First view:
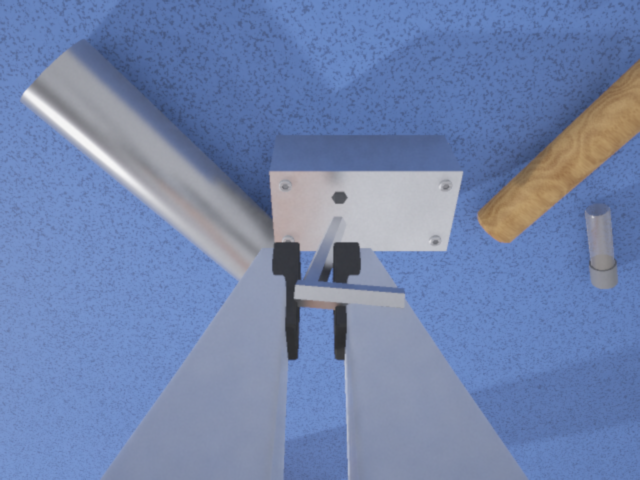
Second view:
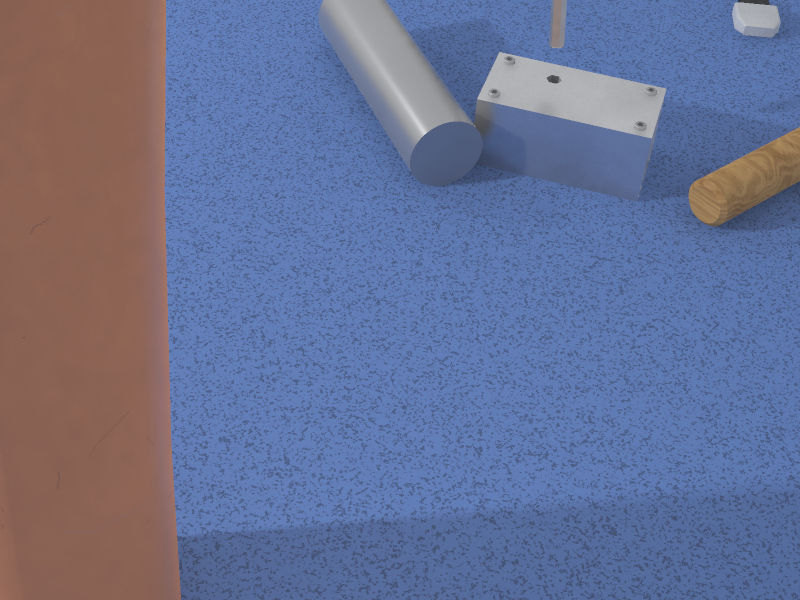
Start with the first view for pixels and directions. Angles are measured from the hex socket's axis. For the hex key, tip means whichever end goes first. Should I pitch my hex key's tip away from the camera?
No.

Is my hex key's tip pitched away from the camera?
Yes.

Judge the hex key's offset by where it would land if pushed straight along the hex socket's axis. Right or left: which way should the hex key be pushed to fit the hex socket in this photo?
It should be pushed to the right.

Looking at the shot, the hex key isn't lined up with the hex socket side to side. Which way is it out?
Left

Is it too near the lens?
No

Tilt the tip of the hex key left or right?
Left

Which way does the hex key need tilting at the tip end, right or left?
Left

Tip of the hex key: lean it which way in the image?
Left
